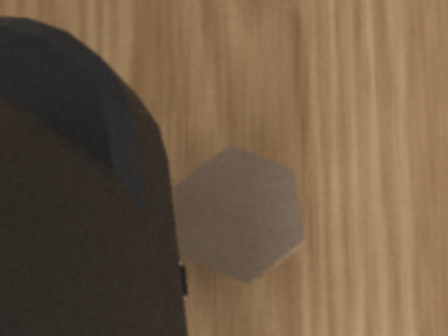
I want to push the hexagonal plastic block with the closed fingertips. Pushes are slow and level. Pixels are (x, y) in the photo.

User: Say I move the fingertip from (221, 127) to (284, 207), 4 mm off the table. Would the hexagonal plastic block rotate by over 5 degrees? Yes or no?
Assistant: Yes
